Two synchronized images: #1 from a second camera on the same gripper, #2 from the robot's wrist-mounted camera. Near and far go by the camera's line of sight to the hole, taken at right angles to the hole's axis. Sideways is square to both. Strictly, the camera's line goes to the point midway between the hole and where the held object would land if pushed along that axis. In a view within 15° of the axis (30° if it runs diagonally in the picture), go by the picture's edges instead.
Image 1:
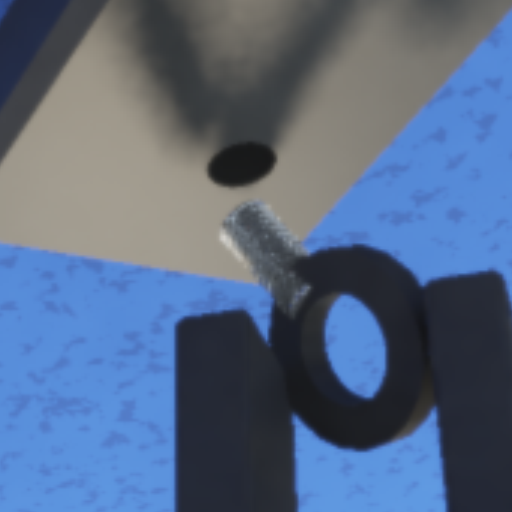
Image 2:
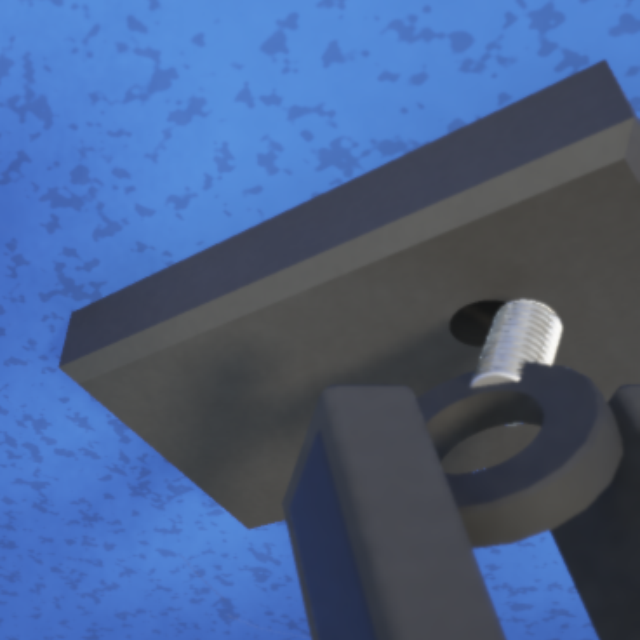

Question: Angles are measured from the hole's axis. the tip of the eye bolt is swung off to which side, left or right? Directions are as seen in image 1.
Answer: left
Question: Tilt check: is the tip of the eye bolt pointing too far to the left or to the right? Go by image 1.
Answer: left
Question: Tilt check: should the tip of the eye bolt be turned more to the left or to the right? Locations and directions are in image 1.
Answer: right
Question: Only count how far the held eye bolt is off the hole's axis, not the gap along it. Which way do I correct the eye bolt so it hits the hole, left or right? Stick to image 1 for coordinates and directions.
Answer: right
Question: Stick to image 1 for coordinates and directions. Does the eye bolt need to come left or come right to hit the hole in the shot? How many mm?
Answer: Right, 1.2 mm
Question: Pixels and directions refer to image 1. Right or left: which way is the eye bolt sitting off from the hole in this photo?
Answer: left
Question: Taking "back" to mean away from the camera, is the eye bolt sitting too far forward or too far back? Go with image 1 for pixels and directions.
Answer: too far back
